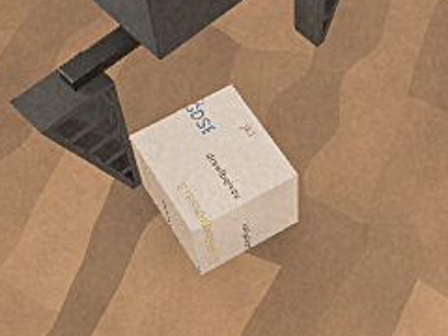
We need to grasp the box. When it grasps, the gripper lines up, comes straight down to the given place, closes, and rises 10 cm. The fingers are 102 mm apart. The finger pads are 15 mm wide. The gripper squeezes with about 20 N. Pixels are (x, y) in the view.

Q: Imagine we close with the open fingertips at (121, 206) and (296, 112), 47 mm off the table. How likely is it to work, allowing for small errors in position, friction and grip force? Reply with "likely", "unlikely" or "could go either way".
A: could go either way
